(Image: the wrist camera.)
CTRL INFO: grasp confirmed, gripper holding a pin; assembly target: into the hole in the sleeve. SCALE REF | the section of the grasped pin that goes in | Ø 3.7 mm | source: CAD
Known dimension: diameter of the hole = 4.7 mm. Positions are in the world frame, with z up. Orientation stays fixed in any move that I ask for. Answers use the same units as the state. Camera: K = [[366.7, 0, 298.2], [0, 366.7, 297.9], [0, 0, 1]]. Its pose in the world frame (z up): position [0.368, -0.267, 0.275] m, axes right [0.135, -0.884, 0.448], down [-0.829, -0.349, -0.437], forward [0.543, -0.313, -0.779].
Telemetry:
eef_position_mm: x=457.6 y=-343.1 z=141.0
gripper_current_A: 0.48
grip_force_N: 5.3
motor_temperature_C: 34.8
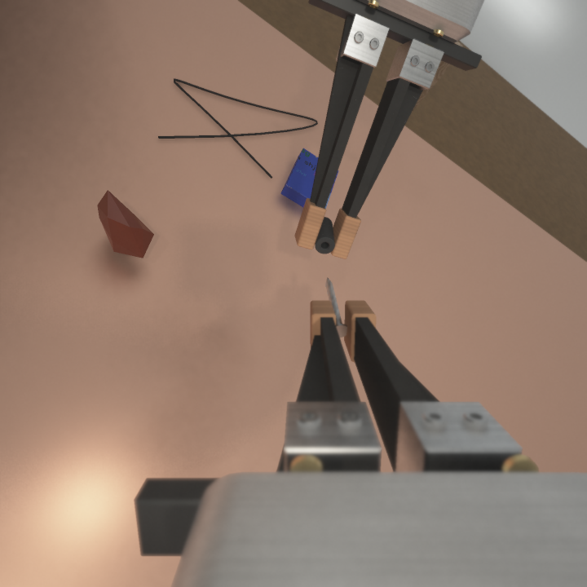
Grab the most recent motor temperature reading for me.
34.8 C
